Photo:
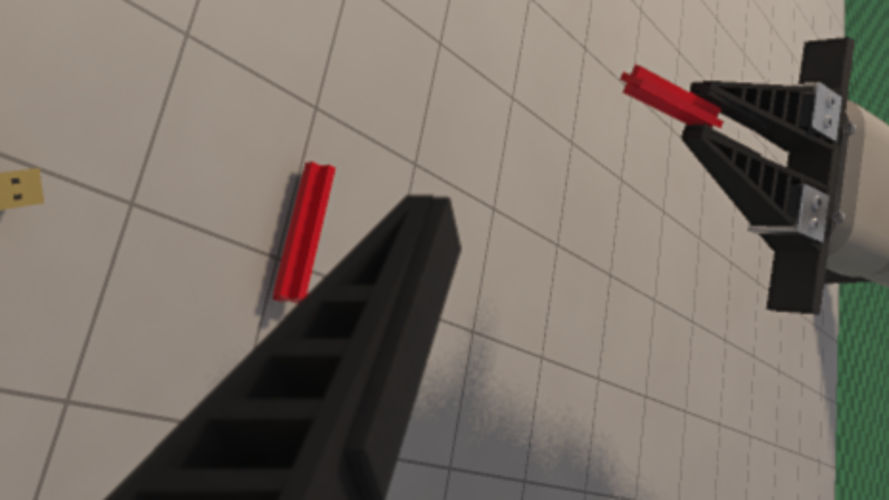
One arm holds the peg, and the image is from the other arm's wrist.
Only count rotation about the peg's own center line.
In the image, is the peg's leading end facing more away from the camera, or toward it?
toward

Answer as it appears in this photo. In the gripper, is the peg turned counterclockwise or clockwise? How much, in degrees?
19° clockwise

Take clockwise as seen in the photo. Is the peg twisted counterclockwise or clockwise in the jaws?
clockwise

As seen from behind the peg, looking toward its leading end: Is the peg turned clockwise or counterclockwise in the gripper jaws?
counterclockwise
